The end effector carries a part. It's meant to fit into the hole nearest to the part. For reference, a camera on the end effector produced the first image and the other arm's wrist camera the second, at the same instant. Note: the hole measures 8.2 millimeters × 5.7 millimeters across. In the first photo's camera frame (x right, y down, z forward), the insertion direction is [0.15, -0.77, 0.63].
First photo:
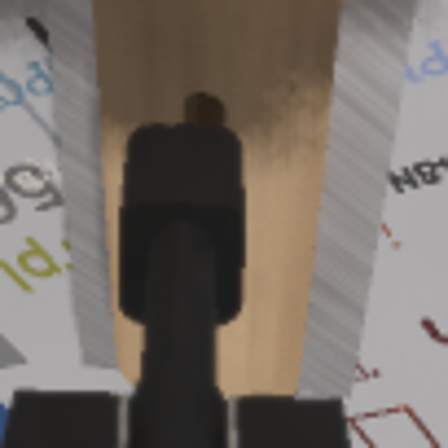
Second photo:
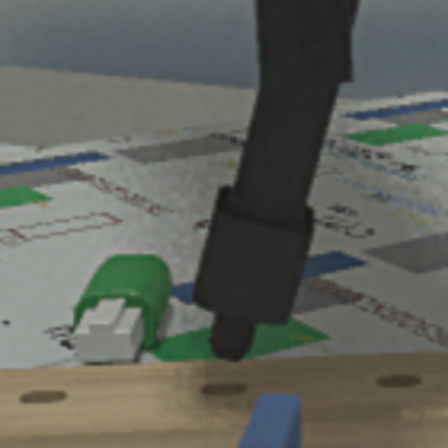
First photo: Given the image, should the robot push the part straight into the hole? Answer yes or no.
No. Tilt the part's back end 5° left and 17° to the far side, pivoting on its leading end. Move the part 1.8 mm right. Then push it straight in.
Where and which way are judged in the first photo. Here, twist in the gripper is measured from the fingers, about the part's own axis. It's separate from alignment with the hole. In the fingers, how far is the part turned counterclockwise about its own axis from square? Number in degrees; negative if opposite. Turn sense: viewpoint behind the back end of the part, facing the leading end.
0
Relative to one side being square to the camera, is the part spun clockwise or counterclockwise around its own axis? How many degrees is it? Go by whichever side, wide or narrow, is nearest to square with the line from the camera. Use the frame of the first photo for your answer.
0°
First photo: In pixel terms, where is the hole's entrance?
(204, 115)
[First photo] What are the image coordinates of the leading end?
(184, 139)
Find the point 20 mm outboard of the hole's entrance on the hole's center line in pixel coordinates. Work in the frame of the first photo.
(180, 230)
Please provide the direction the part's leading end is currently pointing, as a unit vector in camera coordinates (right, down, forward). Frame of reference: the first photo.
[0.01, -0.57, 0.82]
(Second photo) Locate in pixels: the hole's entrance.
(223, 389)
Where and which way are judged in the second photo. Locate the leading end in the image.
(226, 355)
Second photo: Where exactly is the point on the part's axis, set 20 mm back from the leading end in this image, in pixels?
(254, 254)
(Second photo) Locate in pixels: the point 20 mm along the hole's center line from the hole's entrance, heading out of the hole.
(217, 279)
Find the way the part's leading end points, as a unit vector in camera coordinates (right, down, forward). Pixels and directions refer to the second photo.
[-0.29, 0.88, 0.37]
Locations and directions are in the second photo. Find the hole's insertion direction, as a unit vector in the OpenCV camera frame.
[0.01, 0.96, 0.29]
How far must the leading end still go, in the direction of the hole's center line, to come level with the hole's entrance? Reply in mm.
5.4 mm
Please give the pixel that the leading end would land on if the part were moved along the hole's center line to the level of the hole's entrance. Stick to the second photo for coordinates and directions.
(228, 385)
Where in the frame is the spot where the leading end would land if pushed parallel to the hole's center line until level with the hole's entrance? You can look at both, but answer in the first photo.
(190, 110)
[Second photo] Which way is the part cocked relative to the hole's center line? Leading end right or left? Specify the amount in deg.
16° left
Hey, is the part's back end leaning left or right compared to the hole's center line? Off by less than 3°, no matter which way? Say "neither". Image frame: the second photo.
Right
